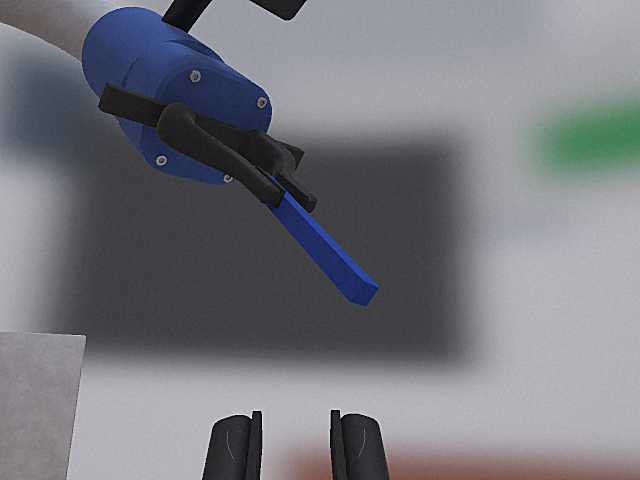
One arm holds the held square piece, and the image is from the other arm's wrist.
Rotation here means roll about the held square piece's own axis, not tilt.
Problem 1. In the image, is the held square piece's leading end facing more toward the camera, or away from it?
Toward
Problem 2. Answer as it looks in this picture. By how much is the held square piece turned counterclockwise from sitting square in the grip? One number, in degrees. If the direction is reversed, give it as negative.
-7
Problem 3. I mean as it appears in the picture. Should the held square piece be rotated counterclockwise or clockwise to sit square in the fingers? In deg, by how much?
7° counterclockwise
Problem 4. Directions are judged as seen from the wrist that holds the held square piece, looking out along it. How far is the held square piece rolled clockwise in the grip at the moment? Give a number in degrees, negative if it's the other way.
-7
